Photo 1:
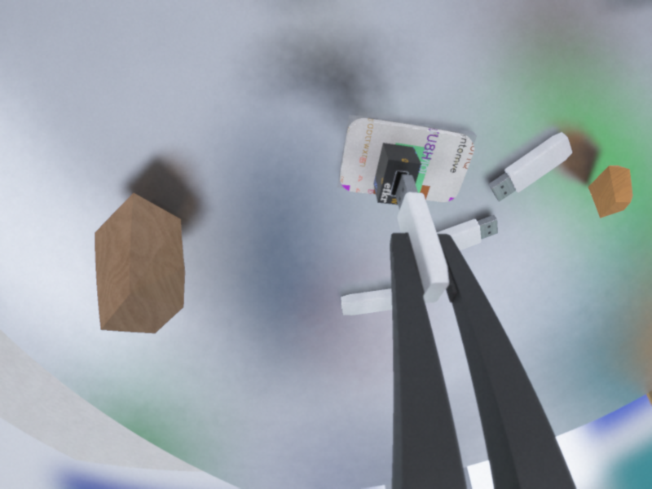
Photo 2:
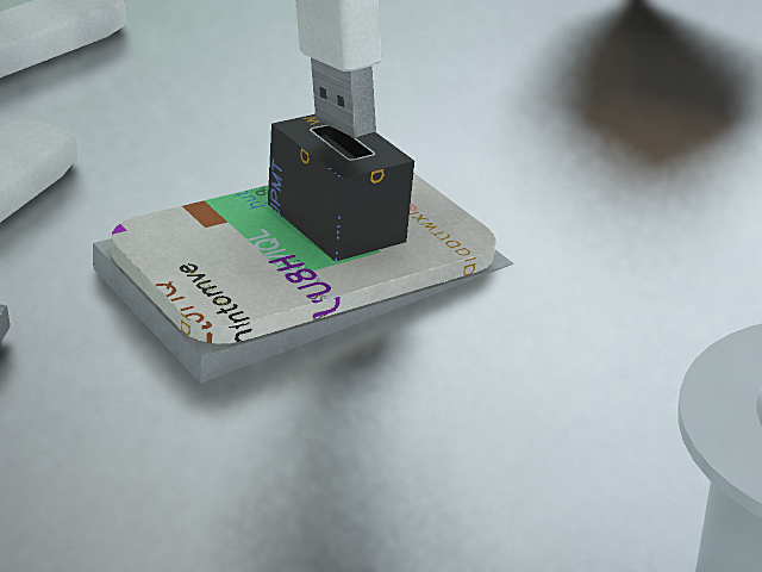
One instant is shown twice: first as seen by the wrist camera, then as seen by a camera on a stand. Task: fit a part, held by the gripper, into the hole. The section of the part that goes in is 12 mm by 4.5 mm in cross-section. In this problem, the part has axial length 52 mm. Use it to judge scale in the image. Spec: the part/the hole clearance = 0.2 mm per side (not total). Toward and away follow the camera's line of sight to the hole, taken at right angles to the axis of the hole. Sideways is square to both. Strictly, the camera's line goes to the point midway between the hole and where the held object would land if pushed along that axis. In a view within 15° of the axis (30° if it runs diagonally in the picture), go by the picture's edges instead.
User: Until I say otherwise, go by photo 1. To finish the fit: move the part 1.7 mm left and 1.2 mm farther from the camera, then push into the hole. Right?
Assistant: Not yet. Tilt the part's back end 9.3 degrees closer to the camera, pivoting on its leading end. Then make that move, and guide it straight in.

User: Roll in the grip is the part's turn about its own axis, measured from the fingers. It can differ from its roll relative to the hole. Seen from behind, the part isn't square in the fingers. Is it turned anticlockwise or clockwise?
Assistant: clockwise

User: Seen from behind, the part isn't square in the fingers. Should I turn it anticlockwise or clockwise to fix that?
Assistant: anticlockwise

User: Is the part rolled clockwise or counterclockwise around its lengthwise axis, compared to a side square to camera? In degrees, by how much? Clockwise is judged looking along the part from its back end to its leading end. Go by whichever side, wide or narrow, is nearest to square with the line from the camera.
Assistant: Clockwise, 28.0 degrees
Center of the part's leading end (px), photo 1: (403, 185)
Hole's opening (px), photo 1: (399, 183)
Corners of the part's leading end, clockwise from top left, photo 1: (402, 174), (412, 175), (405, 196), (395, 195)
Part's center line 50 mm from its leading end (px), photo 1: (432, 287)
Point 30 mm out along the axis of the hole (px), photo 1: (412, 228)
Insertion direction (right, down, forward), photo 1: [-0.01, -0.67, 0.74]
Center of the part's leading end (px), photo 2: (345, 126)
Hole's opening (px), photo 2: (342, 141)
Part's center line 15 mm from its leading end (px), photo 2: (339, 39)
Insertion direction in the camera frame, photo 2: [-0.08, 0.85, 0.52]
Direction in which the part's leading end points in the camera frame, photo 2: [0.06, 0.89, 0.45]
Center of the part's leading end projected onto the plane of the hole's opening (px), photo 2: (344, 147)
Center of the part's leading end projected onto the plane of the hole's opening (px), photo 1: (402, 180)

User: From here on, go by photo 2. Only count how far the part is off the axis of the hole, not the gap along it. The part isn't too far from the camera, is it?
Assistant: No, it isn't.

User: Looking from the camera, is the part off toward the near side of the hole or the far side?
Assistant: Near side
